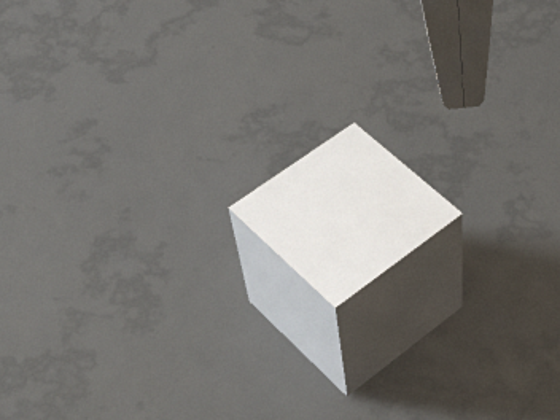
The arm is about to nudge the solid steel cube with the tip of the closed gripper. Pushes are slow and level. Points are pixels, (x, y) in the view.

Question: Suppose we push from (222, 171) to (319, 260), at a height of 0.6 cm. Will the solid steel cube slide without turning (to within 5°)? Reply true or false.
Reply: true
